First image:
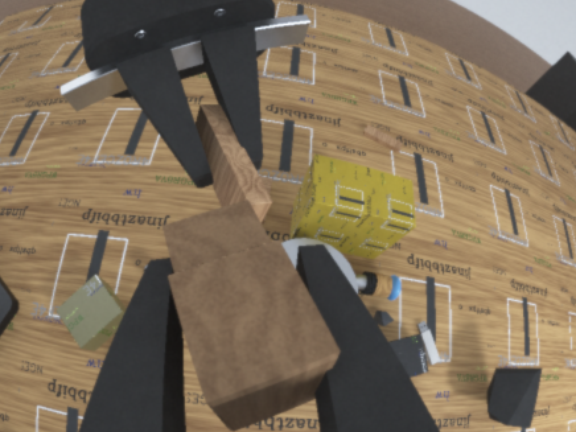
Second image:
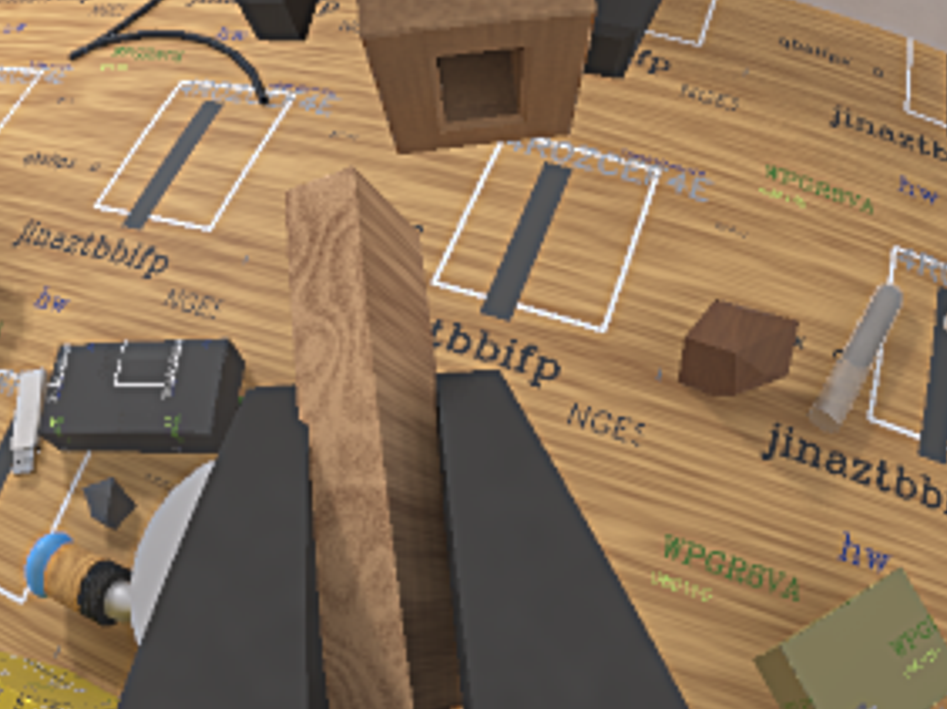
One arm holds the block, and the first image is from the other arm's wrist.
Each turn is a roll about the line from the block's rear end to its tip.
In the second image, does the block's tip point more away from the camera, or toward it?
away
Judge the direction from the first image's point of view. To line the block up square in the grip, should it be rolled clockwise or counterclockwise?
counterclockwise
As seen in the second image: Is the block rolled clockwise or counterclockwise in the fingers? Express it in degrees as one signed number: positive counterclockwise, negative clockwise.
23
